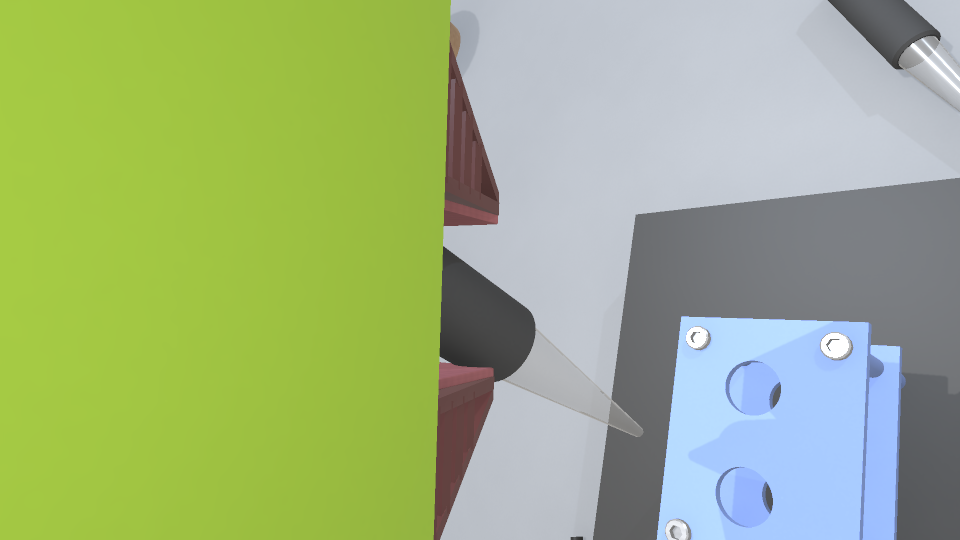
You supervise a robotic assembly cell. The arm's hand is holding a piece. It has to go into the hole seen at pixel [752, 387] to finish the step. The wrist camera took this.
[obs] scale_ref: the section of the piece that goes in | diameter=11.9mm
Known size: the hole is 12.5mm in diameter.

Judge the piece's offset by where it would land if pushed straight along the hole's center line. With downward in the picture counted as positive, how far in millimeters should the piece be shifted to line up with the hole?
-15.7 mm
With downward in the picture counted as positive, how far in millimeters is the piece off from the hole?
+15.7 mm
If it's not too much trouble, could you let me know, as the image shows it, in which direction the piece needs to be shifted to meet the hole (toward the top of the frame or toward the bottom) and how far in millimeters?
Toward the top of the frame, 15.7 mm
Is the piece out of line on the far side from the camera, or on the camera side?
On the far side from the camera, 15.5 mm.
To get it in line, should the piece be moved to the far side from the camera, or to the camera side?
To the camera side, 15.5 mm.
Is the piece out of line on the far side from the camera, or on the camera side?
On the far side from the camera, 15.5 mm.
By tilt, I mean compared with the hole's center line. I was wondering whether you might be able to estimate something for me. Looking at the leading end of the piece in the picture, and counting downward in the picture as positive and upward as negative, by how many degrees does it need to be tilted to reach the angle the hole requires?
-13°
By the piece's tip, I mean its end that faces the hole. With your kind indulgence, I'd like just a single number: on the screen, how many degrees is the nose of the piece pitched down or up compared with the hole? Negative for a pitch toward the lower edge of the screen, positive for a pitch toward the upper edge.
-13°
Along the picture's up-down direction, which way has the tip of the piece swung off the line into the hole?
Downward
